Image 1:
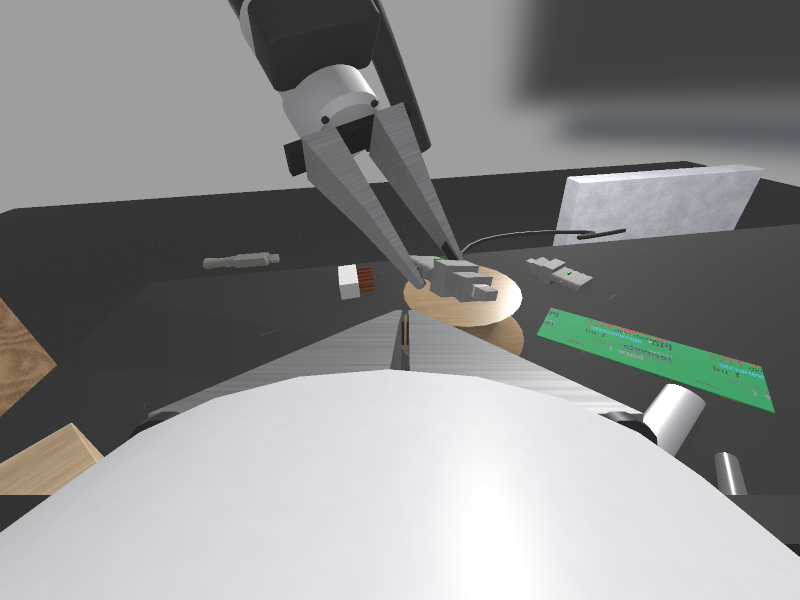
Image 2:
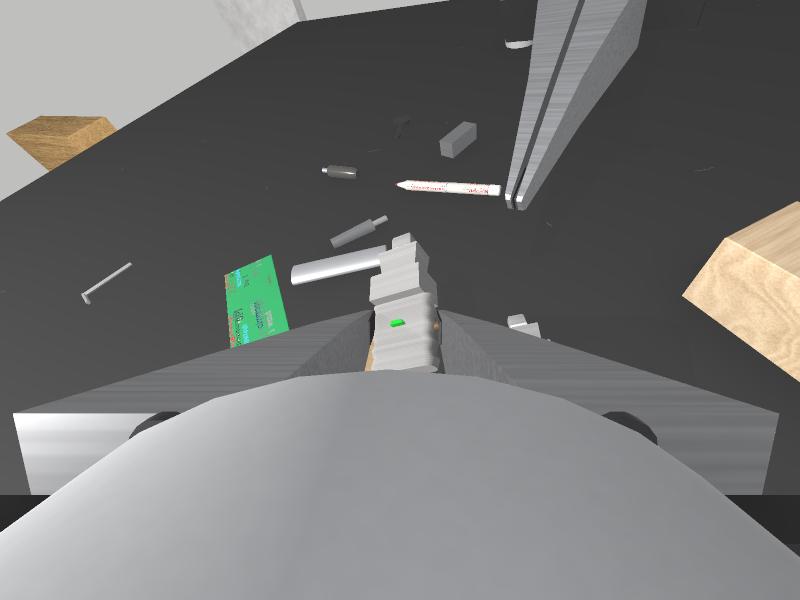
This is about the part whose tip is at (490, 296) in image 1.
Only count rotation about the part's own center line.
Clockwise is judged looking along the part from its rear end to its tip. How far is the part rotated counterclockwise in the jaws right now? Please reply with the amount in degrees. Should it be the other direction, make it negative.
28

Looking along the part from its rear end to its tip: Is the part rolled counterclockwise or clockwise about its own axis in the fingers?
counterclockwise

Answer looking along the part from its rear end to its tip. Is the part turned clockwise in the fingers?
no
